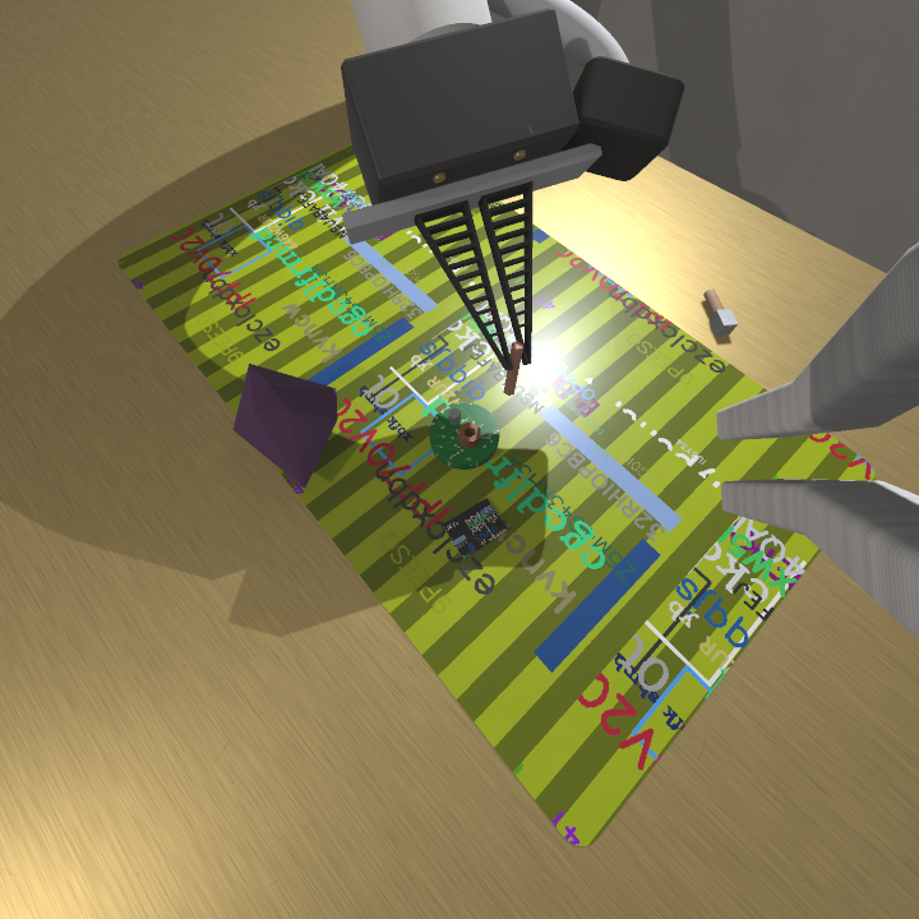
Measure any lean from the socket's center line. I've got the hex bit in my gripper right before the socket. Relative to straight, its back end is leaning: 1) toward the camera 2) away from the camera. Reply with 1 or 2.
2

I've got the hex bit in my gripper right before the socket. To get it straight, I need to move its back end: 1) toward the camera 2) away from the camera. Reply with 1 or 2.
1

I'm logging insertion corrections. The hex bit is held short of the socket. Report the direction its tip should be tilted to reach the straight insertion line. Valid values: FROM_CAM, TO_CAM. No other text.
FROM_CAM

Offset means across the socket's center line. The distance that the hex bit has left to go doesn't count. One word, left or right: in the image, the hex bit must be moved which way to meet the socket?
left

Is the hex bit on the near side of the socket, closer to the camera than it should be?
No
